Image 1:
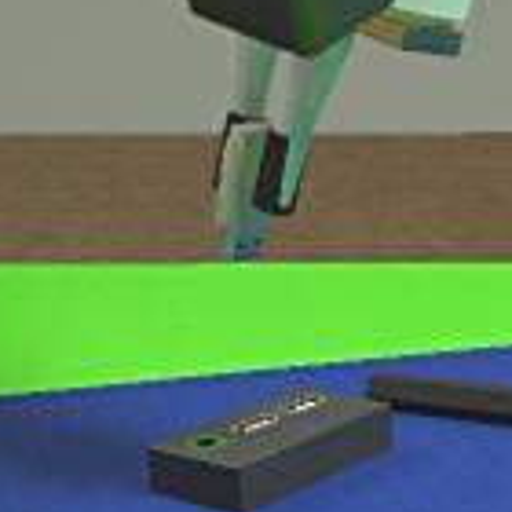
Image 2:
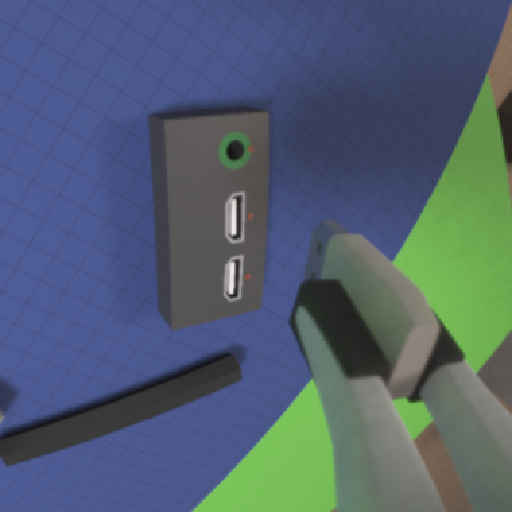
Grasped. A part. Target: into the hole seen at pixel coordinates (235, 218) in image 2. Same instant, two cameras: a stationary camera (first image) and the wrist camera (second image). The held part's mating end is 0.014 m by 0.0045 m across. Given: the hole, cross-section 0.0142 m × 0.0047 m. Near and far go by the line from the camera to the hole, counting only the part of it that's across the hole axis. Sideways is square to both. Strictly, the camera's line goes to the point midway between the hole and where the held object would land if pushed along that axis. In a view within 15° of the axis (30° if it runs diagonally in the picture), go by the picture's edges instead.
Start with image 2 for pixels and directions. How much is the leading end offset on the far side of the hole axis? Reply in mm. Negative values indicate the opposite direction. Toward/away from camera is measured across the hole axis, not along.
-14
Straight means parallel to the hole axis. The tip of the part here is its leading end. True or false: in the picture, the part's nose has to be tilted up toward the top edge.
False
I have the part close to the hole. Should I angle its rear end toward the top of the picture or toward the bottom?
Top
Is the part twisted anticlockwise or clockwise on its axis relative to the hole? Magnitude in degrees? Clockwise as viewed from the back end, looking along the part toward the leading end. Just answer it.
clockwise, 5°
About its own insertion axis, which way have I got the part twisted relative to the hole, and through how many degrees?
Clockwise, through 5 degrees.
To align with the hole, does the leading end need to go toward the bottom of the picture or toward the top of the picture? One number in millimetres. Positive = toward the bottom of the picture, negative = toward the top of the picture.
4
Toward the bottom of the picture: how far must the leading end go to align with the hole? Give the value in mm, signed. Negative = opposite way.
4
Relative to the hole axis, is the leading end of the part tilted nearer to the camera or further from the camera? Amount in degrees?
further, 10°
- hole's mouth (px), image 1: (256, 422)
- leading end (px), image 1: (241, 256)
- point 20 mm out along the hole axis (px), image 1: (251, 354)
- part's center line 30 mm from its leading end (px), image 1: (255, 144)
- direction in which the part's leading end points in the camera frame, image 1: [-0.20, 0.84, 0.51]
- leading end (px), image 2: (317, 253)
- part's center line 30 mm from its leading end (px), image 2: (395, 344)
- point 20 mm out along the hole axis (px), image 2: (270, 242)
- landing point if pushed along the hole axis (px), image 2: (207, 185)
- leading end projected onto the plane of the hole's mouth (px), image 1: (254, 439)
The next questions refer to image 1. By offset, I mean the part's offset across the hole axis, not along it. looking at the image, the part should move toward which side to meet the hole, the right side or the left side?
the right side
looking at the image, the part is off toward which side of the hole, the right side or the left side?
the left side
